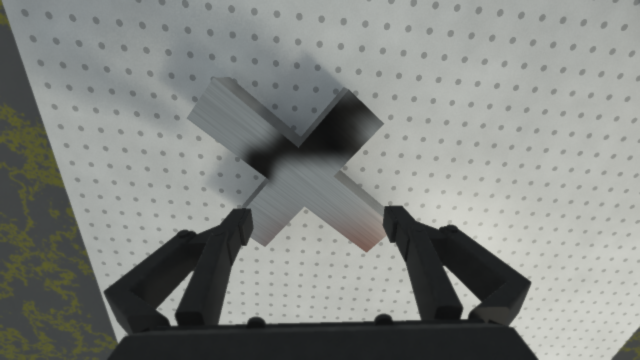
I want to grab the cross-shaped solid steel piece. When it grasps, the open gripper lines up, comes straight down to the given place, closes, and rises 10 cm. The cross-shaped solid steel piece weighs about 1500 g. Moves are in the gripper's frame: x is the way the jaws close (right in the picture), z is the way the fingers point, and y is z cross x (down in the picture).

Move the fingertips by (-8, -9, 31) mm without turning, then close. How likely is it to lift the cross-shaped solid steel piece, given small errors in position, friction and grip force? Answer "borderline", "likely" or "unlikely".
borderline

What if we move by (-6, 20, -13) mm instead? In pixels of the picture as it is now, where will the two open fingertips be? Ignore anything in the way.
(239, 264) and (374, 261)

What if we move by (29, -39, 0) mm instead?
(302, 147) and (449, 145)

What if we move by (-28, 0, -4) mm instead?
(197, 223) and (332, 220)

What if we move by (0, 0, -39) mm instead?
(229, 271) and (407, 267)

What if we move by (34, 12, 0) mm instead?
(314, 235) and (440, 232)

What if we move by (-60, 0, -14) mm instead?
(123, 235) and (269, 232)

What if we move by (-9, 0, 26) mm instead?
(248, 196) and (359, 194)
